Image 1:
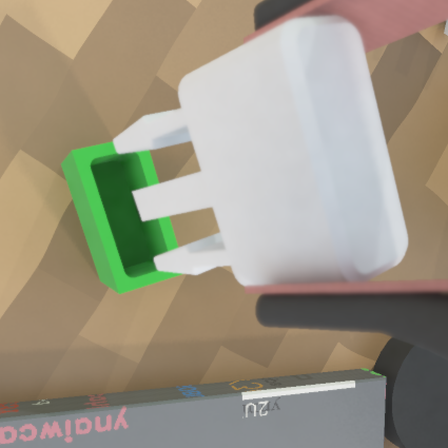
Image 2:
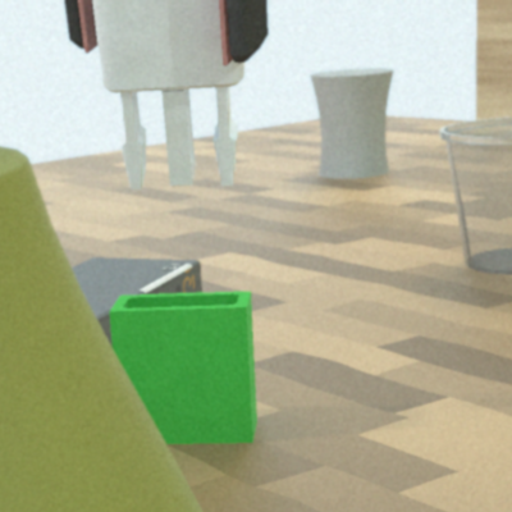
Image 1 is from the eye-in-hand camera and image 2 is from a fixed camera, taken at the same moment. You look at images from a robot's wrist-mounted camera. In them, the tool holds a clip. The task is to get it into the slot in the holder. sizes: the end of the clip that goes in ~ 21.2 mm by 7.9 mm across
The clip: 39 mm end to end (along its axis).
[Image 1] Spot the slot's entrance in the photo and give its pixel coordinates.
[131, 214]
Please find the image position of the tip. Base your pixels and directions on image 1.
[159, 199]
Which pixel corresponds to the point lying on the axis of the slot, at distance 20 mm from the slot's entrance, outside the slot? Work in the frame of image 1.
[155, 213]
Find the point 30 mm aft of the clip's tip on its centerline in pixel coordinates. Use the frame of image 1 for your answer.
[298, 164]
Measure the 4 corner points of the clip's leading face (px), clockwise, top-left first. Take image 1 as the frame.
[112, 138], [161, 128], [201, 254], [157, 271]
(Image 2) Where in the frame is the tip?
[183, 177]
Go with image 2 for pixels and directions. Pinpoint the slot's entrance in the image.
[181, 301]
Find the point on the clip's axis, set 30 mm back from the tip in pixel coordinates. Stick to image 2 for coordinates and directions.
[169, 22]
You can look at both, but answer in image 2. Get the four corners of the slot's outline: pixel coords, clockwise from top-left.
[128, 297], [239, 293], [236, 304], [121, 308]
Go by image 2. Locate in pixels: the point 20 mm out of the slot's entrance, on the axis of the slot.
[174, 198]
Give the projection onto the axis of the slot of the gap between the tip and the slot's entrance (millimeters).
23.8 mm
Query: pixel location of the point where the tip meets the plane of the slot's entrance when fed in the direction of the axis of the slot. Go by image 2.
[190, 301]
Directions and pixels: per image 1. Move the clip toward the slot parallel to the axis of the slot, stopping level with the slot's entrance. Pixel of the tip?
[130, 204]
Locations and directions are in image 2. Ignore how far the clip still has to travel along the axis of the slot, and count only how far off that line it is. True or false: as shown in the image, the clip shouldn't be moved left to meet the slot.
False
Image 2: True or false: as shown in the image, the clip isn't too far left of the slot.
True
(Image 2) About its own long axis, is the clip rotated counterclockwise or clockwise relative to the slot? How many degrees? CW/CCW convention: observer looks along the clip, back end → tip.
counterclockwise, 1 degree
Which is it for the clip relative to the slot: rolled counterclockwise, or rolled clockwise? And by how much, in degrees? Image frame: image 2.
counterclockwise, 1 degree
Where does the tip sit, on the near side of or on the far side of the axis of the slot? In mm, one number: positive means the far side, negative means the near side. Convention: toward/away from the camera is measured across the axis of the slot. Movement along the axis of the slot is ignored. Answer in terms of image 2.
-0.6
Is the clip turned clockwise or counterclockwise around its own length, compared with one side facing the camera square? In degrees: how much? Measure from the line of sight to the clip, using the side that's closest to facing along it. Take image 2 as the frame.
clockwise, 6 degrees
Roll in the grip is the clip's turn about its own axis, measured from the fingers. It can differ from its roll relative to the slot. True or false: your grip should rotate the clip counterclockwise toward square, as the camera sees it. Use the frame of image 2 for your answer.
False
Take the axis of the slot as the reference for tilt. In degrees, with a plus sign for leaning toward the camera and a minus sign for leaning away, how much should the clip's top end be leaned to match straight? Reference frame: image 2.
-18°
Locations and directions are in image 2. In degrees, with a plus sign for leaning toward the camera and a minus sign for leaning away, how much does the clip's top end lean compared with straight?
+18°
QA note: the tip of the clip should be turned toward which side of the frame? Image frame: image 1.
Right
